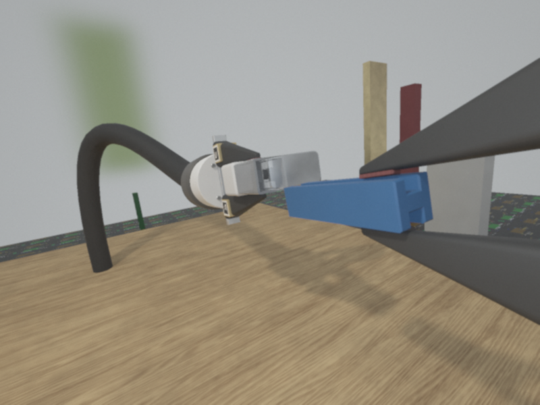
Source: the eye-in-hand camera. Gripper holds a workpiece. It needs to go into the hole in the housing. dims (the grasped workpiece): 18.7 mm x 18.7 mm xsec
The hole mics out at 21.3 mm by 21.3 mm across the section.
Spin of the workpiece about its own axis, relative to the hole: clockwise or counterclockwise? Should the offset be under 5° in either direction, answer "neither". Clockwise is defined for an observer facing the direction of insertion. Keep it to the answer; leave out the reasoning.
neither
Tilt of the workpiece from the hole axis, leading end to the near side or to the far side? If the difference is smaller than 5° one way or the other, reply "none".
none
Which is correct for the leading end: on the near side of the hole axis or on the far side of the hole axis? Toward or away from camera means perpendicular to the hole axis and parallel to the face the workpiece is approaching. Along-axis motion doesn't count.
far side
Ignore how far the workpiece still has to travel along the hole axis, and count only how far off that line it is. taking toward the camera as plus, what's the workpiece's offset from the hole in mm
-8 mm
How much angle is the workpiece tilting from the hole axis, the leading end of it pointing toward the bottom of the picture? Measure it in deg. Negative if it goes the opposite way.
0.9
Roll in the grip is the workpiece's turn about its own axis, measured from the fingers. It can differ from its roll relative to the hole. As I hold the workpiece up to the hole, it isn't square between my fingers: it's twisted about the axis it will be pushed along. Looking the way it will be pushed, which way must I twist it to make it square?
Clockwise
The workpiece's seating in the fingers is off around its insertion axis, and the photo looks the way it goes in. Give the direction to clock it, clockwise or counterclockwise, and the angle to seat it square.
clockwise, 11.6°
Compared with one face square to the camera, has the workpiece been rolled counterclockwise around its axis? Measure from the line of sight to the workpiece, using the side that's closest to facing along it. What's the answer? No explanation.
yes
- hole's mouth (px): [271, 174]
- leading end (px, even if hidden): [298, 199]
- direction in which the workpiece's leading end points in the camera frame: [-0.42, -0.02, 0.91]
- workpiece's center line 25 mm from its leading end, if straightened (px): [323, 200]
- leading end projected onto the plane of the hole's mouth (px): [282, 198]
